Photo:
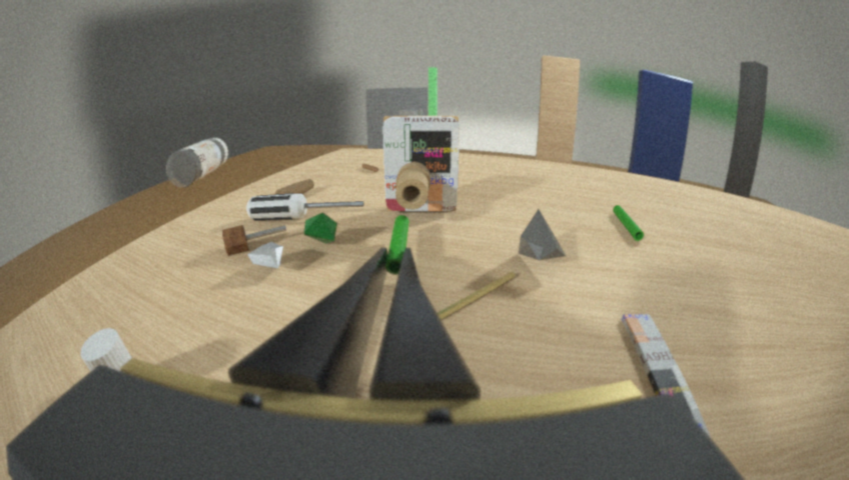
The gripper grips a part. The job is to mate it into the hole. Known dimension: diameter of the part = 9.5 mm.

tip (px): [402, 221]
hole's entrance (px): [411, 194]
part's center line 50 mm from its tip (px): [396, 258]
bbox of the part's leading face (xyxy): [394, 214, 409, 228]
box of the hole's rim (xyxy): [402, 186, 420, 202]
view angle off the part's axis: 23°
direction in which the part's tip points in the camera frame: [0.00, -0.43, 0.90]
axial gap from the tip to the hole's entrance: 2 mm
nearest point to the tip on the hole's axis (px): [411, 195]
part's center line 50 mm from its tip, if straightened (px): [396, 258]
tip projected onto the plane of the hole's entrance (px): [402, 220]
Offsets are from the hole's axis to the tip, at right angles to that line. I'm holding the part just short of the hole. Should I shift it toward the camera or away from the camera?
I should shift it toward the camera.
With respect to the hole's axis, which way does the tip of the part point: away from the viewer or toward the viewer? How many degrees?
0°
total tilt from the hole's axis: 0°
